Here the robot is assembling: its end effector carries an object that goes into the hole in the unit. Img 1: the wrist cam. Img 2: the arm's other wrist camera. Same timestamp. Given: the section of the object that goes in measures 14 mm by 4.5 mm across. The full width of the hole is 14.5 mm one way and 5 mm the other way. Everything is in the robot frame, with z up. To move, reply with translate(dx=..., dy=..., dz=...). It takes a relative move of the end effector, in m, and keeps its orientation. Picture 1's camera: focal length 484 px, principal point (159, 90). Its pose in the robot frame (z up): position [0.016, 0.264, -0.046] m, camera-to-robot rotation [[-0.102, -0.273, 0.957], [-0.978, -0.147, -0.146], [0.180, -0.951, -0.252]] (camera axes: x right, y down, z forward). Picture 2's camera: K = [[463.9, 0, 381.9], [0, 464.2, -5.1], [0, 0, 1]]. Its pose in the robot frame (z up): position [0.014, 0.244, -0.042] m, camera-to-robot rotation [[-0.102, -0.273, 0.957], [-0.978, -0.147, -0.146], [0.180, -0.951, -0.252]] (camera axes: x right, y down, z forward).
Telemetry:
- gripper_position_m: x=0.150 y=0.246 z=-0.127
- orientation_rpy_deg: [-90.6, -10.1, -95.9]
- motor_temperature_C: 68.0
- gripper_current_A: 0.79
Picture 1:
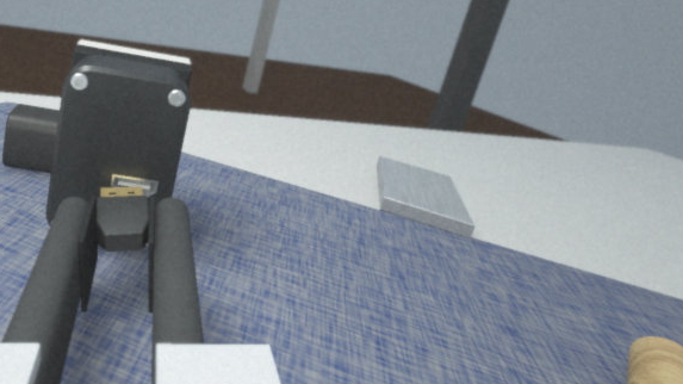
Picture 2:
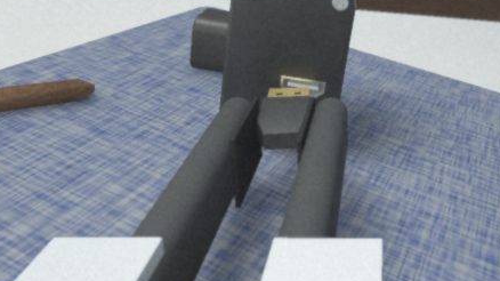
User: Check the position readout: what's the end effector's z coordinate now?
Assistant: -0.127 m
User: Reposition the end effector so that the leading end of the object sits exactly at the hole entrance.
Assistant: translate(dx=0.002, dy=-0.004, dz=0.002)
